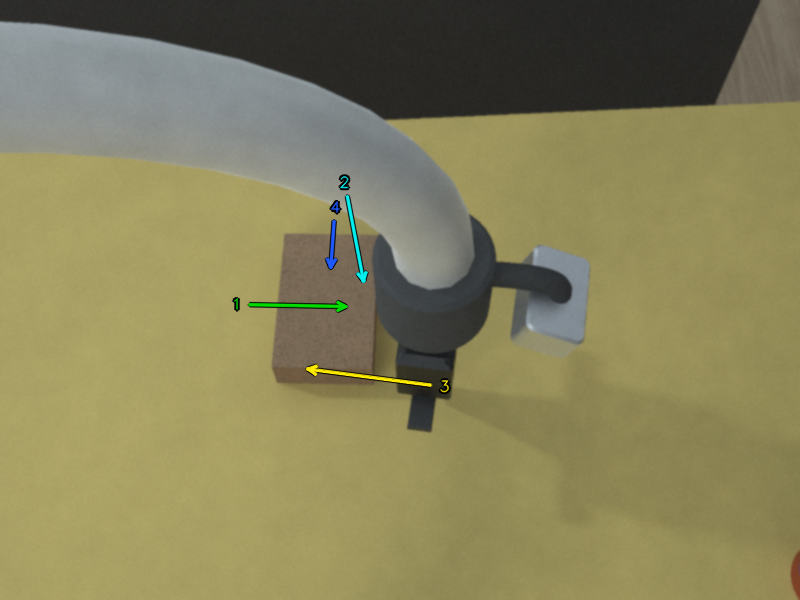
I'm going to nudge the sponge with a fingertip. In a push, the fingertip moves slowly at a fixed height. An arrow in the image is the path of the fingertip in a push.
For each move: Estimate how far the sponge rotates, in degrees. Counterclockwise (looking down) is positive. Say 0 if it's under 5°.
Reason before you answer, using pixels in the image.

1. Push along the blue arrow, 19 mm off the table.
Center of mass: (328, 307)
Path: (334, 221) to (330, 267)
The line of the push goes through the center of mass.
That leaves almost no lever to turn it.
Answer: 0
